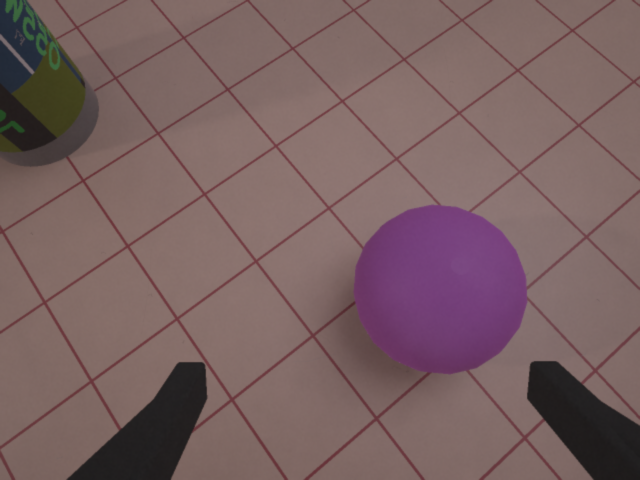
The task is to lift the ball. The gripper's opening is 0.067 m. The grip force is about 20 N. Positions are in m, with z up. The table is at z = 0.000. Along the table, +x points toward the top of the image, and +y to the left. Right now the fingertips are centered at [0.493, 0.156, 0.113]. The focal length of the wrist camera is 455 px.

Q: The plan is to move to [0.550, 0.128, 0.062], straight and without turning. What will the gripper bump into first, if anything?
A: Nothing

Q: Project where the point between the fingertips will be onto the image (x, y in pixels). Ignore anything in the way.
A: [428, 215]

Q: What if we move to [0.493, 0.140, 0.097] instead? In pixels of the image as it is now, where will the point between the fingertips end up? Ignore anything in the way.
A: [426, 382]

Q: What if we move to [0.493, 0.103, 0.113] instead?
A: [621, 380]
